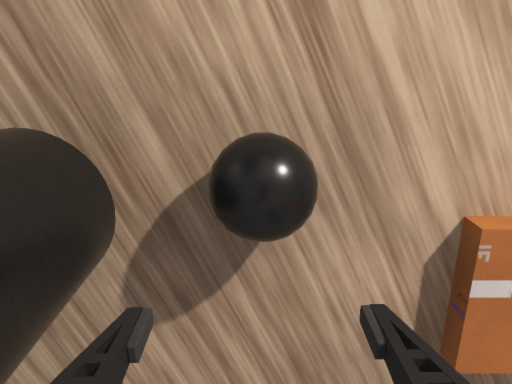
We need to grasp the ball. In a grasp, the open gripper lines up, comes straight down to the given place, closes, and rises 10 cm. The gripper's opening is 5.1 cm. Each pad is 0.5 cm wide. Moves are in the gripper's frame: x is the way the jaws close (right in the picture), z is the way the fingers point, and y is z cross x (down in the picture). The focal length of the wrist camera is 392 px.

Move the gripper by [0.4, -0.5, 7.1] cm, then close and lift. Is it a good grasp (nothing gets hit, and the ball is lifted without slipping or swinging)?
Yes.

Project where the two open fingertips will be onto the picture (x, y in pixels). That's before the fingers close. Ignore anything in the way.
[202, 201] and [325, 200]

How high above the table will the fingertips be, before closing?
2.8 cm

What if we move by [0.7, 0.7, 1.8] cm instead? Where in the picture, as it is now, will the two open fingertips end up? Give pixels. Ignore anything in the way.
[195, 296] and [367, 294]

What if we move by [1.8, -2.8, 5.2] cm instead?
[232, 156] and [377, 154]
